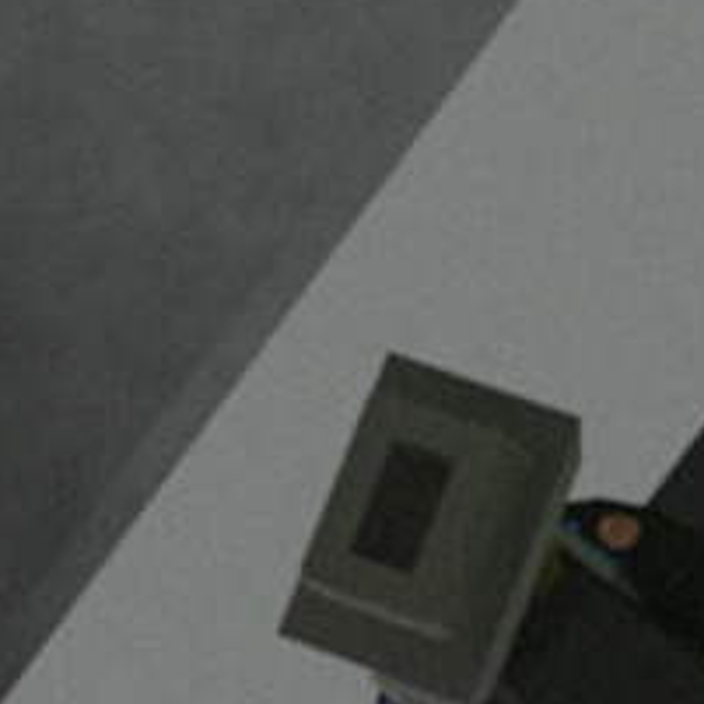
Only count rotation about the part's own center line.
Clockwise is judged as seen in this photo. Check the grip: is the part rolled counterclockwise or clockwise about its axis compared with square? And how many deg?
18 deg counterclockwise

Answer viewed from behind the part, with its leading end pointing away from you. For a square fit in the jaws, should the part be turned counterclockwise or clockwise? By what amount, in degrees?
18 deg counterclockwise

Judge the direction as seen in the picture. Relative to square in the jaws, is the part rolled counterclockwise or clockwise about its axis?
Counterclockwise
